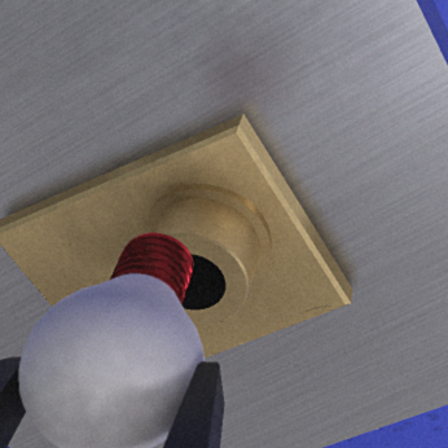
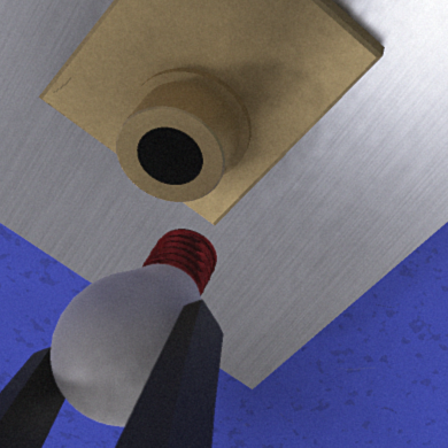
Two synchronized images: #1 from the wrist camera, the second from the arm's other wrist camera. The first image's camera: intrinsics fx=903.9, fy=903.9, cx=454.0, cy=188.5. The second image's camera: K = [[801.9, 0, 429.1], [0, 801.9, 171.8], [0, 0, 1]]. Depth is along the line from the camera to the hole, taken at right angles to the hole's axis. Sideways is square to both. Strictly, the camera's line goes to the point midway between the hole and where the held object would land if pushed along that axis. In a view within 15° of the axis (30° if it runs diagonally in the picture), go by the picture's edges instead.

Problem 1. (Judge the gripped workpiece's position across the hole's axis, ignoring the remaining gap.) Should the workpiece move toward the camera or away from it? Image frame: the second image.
toward

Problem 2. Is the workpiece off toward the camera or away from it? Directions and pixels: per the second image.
away

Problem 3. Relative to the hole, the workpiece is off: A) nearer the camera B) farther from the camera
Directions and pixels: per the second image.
B

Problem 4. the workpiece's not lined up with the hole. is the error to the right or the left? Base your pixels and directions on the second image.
to the right

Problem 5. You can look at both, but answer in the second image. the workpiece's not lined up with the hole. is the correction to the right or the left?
to the left

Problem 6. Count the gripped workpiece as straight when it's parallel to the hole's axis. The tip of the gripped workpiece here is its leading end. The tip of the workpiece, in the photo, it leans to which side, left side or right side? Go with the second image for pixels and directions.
right

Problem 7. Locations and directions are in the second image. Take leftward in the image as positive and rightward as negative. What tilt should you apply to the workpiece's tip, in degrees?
2°

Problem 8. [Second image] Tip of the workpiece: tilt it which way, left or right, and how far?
2° to the left
